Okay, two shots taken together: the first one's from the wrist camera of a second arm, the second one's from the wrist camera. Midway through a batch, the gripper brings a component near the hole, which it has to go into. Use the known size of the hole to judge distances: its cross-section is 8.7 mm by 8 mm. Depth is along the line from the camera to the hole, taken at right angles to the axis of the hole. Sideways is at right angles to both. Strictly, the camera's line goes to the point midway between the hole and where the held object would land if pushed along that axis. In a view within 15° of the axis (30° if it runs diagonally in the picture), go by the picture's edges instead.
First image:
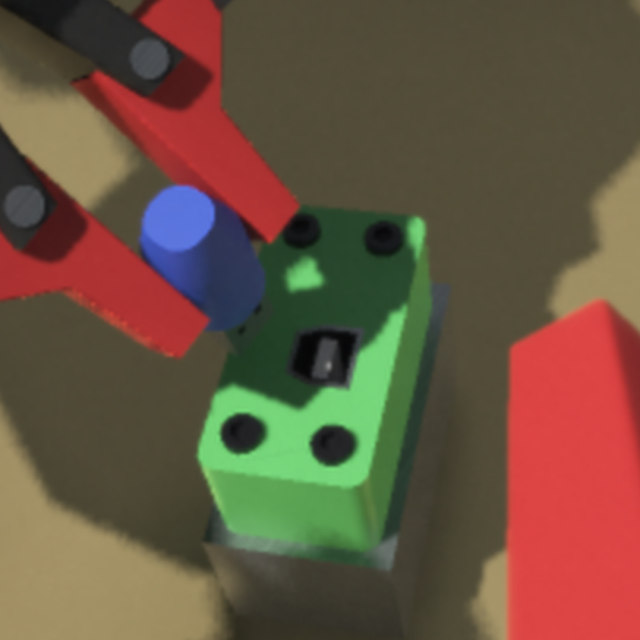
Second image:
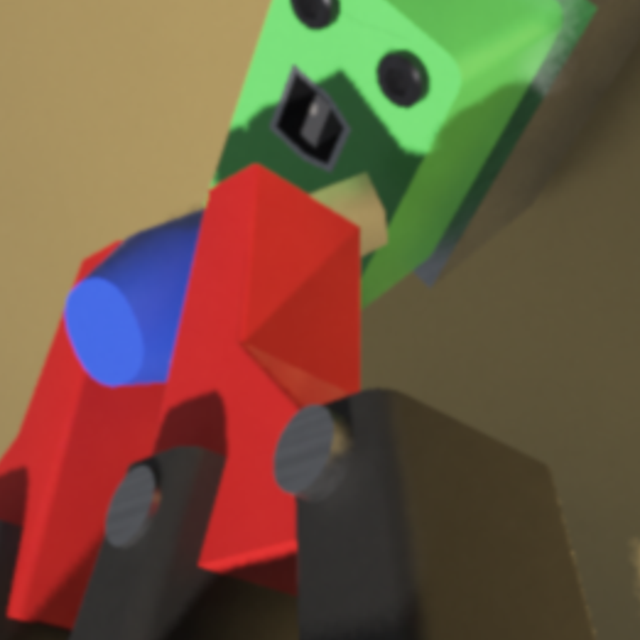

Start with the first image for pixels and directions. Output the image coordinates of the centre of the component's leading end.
(237,321)
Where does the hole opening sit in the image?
(323,355)
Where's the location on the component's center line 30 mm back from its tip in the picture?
(184,227)
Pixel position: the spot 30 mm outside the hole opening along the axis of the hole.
(293,214)
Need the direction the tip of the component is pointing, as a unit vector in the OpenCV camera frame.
[0.05, 0.31, 0.95]
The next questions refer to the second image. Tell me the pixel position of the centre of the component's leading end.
(354,218)
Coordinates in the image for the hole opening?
(310,123)
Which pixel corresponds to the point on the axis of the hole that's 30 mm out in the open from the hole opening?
(74,251)
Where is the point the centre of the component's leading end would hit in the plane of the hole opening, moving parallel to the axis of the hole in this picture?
(385,197)
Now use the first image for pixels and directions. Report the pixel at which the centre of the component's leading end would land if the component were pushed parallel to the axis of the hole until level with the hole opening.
(243,342)
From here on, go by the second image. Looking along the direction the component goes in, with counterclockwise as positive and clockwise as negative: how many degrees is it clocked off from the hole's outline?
-26.2°
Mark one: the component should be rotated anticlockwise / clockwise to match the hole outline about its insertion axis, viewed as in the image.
anticlockwise
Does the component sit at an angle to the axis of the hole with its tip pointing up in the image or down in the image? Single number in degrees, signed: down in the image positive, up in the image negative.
6.9
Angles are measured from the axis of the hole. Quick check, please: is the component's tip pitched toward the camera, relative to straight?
No
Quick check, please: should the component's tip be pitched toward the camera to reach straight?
Yes
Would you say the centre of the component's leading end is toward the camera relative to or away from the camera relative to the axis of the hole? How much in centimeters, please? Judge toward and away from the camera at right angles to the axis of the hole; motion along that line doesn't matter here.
Toward, 0.43 cm
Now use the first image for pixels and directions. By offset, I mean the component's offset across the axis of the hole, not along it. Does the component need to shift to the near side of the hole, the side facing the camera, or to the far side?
near
